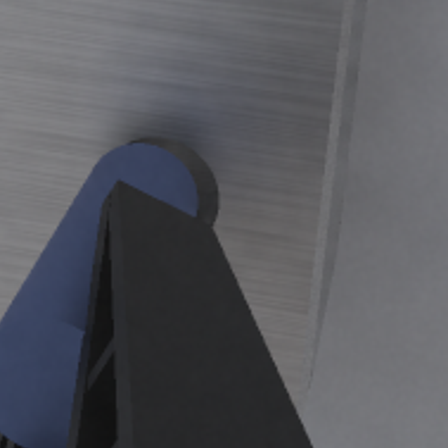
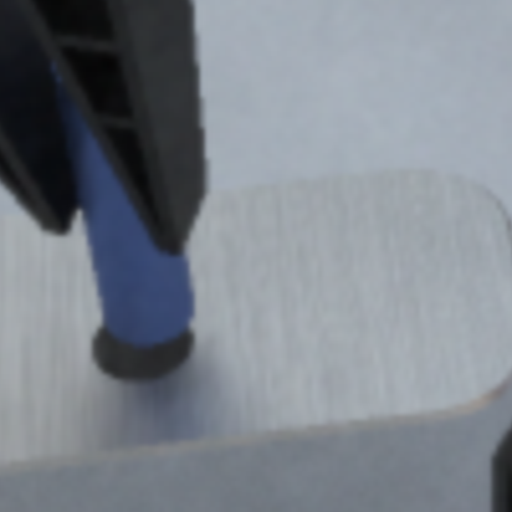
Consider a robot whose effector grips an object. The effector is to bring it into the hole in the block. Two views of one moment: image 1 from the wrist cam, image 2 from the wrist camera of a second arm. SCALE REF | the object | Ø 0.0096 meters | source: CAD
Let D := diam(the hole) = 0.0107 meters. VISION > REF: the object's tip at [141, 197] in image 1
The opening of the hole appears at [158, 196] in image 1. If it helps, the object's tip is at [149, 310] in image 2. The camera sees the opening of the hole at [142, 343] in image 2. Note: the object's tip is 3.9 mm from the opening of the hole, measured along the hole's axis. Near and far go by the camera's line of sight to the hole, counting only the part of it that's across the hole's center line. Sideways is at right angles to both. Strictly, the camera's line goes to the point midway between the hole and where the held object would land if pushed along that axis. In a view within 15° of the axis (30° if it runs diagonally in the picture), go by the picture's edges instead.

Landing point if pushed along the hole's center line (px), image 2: [154, 336]
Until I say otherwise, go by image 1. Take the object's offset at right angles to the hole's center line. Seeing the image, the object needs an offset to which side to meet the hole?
The right
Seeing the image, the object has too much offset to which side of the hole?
The left
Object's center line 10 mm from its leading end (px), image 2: [136, 241]
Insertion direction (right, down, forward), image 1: [0.21, -0.19, 0.96]
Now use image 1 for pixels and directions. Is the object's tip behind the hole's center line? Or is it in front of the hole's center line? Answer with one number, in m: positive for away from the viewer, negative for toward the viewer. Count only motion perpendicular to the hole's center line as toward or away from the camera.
-0.0009
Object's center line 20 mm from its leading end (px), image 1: [91, 295]
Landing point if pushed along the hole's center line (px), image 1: [150, 181]
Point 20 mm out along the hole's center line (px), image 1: [111, 291]
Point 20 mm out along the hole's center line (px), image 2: [115, 204]
